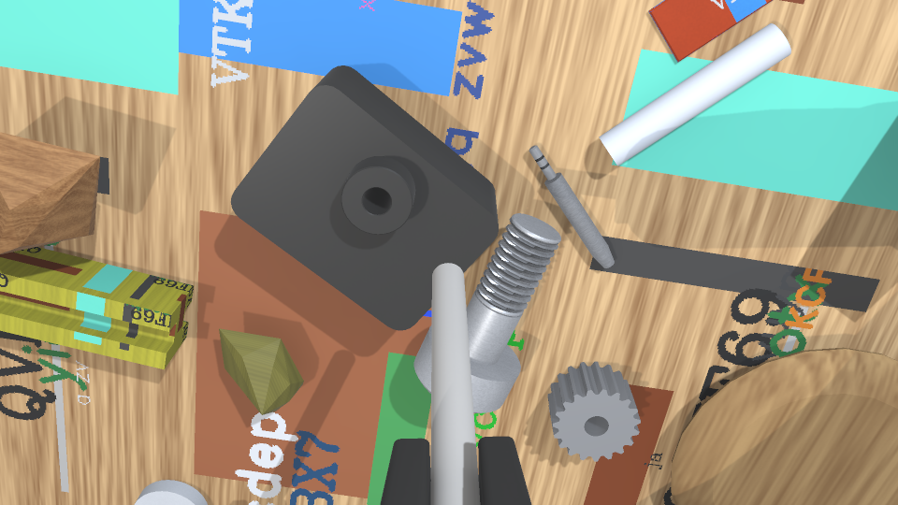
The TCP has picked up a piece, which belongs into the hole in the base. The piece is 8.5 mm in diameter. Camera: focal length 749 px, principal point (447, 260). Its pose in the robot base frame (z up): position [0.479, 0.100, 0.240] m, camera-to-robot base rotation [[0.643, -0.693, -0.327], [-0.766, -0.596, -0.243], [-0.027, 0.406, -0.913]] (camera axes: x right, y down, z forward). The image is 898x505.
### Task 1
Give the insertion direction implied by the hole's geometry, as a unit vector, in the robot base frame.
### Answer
[0.00, 0.00, -1.00]
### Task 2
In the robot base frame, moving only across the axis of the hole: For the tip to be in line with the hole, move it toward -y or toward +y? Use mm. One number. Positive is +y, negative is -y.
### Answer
+22
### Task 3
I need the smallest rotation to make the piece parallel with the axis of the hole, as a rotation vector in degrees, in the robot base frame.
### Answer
[-4, 1, 0]
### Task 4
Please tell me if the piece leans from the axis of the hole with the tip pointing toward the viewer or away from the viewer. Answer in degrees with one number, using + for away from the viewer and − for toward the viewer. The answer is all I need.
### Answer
-3
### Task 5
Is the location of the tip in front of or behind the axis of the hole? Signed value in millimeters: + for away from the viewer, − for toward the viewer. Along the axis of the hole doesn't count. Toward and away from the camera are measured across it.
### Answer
+3
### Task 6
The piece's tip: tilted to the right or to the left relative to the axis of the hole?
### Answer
left
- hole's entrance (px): (376, 201)
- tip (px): (448, 277)
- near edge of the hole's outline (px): (379, 188)
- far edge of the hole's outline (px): (374, 214)
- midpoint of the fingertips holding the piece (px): (455, 487)
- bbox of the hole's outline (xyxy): [362, 187, 391, 215]
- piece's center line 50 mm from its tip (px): (451, 394)
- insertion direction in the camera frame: [0.03, -0.41, 0.91]
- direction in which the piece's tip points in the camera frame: [-0.02, -0.47, 0.88]
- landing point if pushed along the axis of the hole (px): (451, 225)
